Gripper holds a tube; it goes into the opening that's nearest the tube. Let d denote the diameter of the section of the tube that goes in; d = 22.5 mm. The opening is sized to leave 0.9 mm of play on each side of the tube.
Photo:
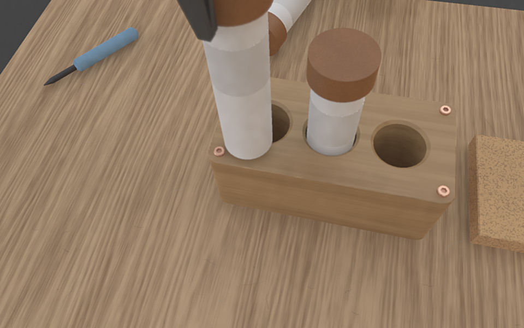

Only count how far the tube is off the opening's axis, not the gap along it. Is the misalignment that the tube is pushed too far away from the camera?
No

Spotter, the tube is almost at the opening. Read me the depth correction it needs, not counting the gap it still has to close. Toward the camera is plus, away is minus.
-11 mm

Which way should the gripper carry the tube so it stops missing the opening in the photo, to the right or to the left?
It should carry it to the right.
